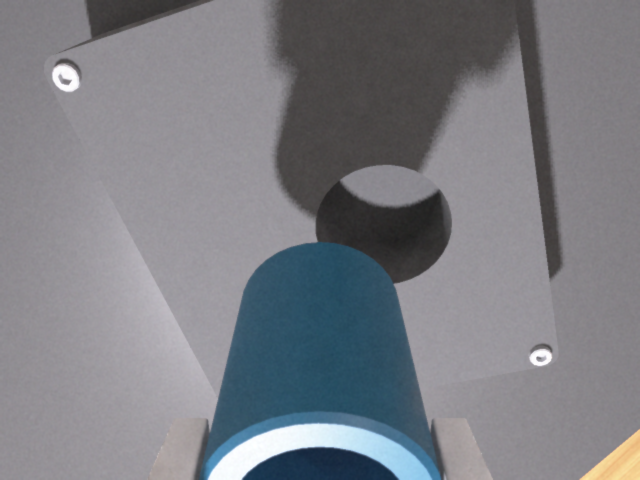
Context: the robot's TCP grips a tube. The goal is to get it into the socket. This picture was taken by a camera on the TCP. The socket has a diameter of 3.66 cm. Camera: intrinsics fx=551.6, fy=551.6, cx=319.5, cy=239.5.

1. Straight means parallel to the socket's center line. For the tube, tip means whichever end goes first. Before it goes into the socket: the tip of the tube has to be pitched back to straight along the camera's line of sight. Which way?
Toward the lens
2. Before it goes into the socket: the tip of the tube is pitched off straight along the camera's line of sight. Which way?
Away from the lens
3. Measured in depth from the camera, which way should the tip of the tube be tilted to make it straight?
Toward the camera
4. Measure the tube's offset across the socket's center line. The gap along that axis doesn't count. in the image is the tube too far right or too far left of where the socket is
too far left
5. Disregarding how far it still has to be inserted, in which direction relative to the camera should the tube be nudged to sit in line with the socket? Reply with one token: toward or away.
toward
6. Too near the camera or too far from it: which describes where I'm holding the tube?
Too far from it.
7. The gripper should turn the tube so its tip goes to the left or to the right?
So the tip goes to the right.
